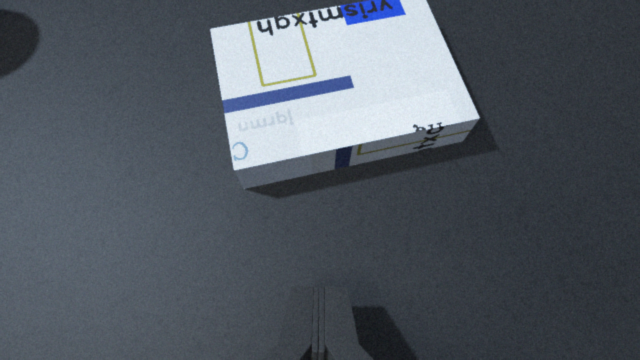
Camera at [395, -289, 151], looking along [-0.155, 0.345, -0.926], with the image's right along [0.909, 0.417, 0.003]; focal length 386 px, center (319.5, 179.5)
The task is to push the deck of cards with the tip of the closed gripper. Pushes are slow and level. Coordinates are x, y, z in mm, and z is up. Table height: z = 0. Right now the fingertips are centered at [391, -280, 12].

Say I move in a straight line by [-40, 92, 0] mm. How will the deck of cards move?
It slides, and turns clockwise by about 20° (seen from above).
